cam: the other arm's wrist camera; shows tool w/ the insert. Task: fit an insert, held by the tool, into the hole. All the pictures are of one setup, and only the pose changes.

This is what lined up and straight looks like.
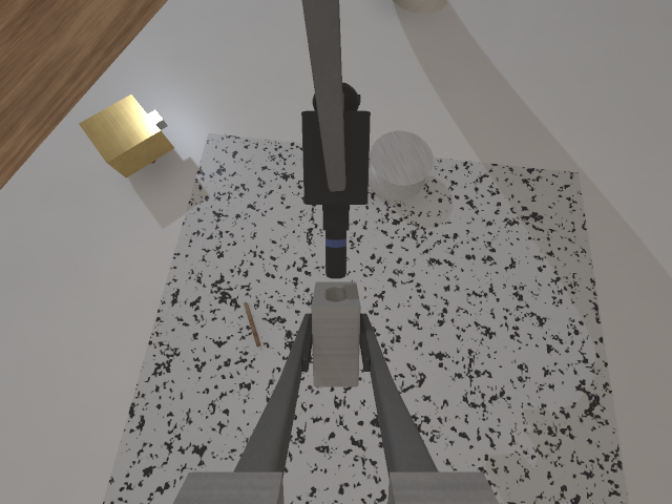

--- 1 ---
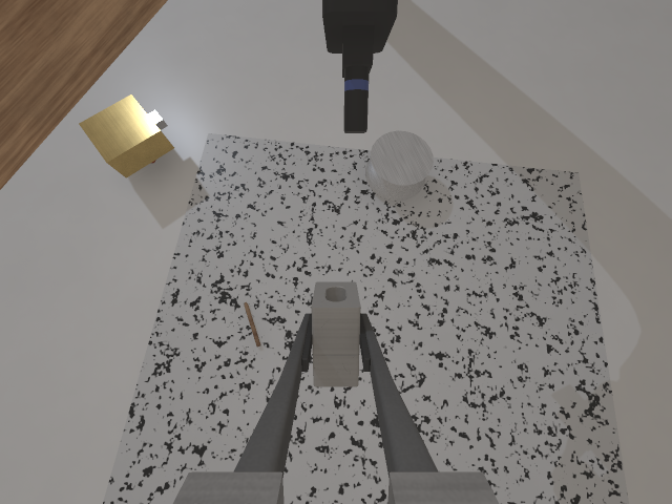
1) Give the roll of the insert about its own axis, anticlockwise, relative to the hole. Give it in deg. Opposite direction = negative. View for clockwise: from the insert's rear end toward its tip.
-1
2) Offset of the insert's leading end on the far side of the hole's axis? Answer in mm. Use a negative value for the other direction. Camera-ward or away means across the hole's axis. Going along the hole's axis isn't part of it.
2.5
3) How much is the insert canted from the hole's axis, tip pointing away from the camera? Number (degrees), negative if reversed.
4
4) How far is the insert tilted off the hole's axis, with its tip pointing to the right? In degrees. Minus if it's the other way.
0
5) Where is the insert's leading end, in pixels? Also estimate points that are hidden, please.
(355, 132)
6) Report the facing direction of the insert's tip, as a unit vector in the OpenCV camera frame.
[0.00, 0.94, 0.33]

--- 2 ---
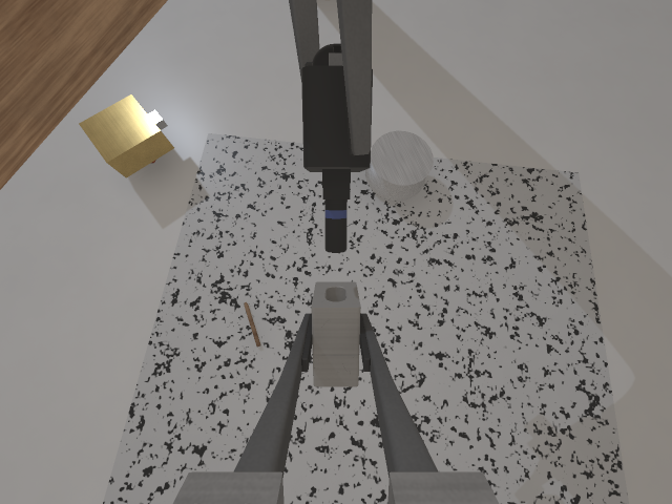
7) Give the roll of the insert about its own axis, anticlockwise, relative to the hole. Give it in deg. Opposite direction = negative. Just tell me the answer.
2
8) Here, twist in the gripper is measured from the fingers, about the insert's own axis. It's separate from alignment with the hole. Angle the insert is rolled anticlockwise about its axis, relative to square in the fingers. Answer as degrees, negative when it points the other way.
-17
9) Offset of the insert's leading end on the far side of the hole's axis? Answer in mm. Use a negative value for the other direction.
-2.6
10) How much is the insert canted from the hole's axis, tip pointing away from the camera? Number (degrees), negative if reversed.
-3
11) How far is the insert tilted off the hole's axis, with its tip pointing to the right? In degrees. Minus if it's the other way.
0
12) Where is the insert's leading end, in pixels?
(335, 248)
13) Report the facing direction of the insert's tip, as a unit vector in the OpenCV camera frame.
[0.00, 0.97, 0.23]

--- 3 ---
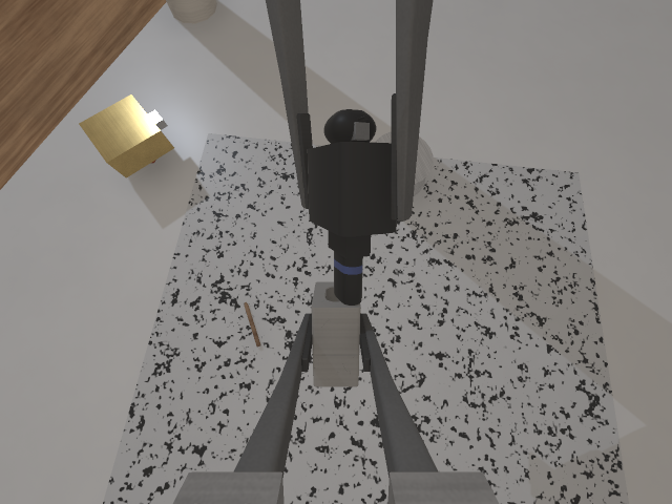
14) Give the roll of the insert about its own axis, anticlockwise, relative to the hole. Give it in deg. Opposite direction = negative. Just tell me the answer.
23
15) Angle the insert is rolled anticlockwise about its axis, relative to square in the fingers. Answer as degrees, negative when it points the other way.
-24
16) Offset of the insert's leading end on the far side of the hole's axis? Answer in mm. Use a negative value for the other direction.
-4.5
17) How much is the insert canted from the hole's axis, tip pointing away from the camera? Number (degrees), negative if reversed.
0
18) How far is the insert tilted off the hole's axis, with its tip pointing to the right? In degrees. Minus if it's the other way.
0
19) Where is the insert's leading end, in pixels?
(347, 297)
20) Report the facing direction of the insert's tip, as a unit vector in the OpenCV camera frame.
[0.00, 0.96, 0.27]

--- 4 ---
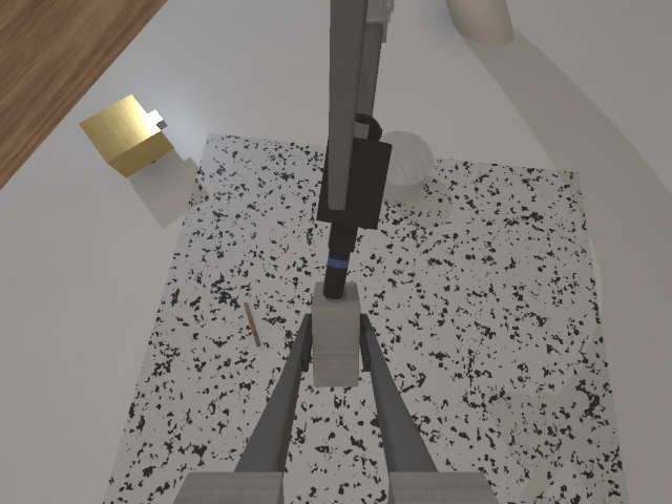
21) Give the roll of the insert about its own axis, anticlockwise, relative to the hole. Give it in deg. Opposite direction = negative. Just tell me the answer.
1
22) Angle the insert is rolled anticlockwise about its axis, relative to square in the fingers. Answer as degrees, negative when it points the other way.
13
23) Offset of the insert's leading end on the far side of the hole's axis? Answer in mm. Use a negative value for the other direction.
-2.3
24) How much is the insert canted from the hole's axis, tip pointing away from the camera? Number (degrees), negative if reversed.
-6
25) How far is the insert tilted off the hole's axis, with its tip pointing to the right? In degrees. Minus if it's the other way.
-9
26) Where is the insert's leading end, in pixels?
(332, 293)
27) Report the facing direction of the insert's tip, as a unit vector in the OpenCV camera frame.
[-0.16, 0.97, 0.17]

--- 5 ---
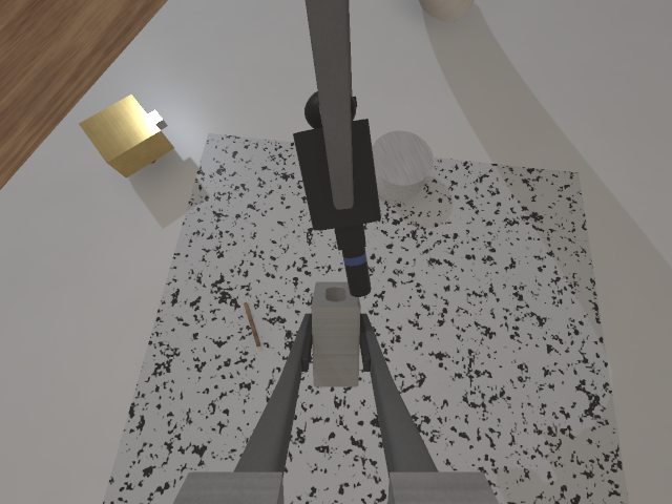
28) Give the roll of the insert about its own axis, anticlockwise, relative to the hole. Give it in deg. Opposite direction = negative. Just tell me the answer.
-4
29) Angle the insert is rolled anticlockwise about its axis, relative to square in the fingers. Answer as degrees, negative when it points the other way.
0
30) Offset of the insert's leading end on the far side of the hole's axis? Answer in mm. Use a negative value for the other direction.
-7.3
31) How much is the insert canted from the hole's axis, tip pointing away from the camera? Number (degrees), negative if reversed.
4
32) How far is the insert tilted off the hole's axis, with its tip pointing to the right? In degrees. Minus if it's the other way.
10
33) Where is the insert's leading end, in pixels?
(360, 287)
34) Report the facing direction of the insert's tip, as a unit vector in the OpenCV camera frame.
[0.18, 0.93, 0.32]

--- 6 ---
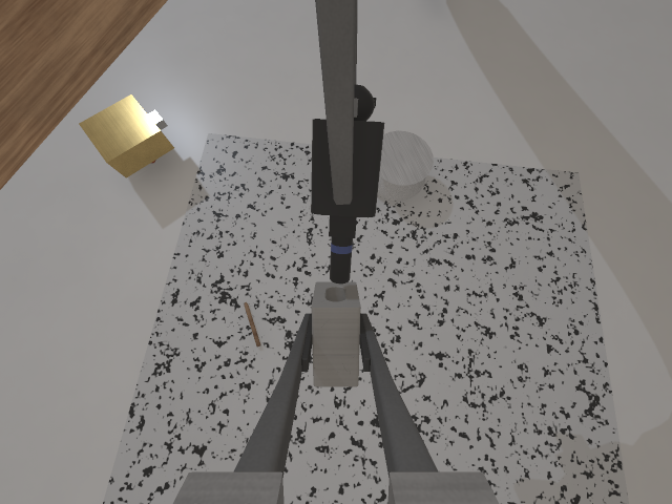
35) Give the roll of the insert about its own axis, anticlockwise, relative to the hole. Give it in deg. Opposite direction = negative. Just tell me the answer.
-3
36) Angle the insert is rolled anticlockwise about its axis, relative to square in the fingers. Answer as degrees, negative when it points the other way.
1
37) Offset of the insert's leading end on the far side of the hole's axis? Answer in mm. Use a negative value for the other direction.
0.1
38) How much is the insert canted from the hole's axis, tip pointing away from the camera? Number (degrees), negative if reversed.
5
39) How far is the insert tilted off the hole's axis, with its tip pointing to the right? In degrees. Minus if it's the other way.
-3
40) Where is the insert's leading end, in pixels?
(339, 275)
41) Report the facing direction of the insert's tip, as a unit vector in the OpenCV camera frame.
[-0.05, 0.93, 0.36]

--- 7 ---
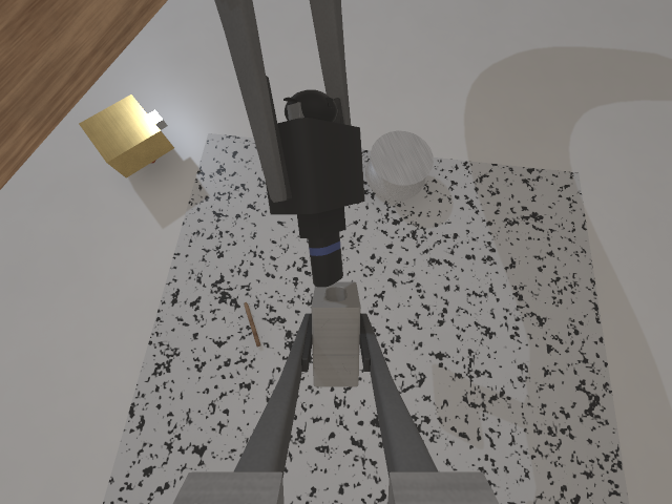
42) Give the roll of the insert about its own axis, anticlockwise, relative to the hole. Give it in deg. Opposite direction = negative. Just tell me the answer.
-33
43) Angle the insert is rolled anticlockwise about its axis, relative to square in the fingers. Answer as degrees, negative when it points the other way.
1
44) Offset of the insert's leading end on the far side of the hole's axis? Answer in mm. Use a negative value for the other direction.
-2.8
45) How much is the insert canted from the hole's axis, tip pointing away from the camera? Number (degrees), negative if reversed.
-1
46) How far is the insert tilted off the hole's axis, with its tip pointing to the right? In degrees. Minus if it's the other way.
5
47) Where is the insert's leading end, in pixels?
(328, 280)
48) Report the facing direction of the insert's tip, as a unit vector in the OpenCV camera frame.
[0.09, 0.96, 0.25]
